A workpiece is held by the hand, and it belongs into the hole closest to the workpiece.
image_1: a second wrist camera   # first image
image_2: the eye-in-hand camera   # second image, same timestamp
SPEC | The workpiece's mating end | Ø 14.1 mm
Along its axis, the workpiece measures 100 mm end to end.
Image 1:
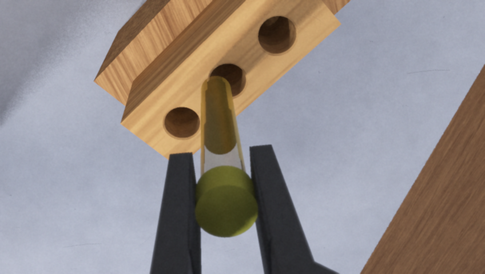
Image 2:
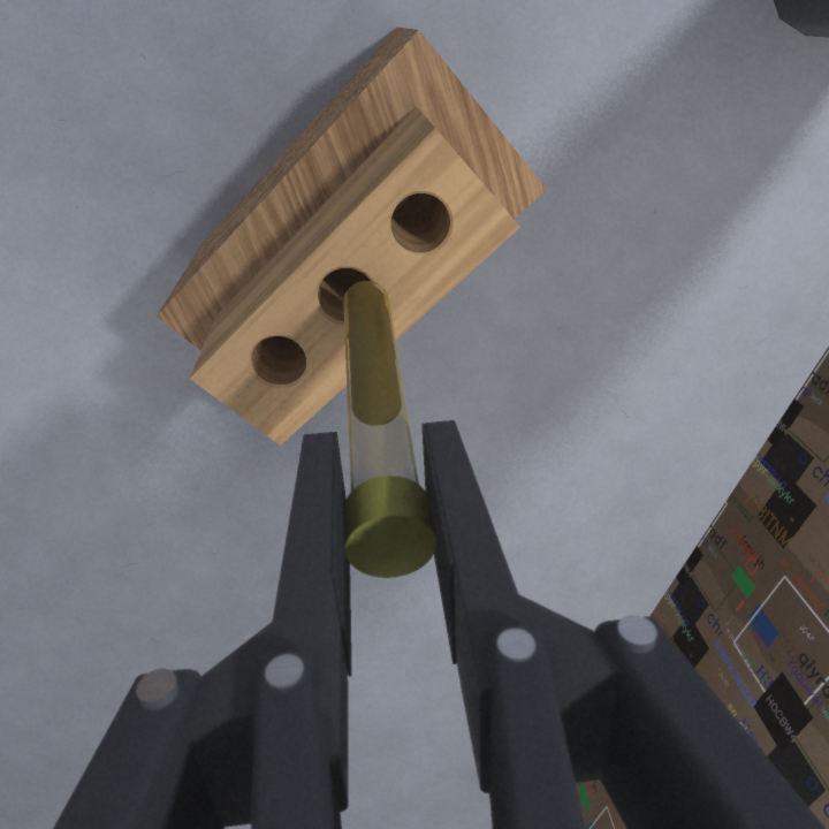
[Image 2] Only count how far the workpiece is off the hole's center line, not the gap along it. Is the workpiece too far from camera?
No
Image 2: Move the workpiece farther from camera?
Yes
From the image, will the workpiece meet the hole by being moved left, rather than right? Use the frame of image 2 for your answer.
Yes
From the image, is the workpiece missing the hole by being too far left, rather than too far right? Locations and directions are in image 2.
No
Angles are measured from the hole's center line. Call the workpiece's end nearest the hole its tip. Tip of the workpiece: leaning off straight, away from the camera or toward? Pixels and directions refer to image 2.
Toward
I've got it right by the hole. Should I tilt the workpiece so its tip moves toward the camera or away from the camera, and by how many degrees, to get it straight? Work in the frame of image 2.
Tip away from the camera, 6°
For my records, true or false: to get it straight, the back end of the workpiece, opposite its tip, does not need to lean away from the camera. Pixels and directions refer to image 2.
True
